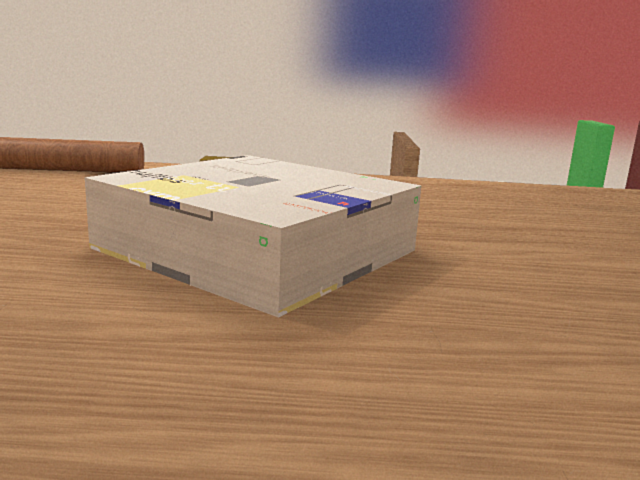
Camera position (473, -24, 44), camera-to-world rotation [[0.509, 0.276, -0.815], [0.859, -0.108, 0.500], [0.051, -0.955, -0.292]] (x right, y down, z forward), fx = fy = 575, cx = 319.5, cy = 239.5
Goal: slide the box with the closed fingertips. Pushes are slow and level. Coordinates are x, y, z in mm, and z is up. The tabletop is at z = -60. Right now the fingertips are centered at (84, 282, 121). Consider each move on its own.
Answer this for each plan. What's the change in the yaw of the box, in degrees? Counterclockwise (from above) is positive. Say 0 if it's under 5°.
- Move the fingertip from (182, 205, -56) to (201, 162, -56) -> -8
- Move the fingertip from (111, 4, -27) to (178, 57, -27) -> 22
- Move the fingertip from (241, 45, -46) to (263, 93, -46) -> 16
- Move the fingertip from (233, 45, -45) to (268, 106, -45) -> 20
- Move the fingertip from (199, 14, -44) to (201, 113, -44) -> 21
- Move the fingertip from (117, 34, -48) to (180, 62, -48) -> 26
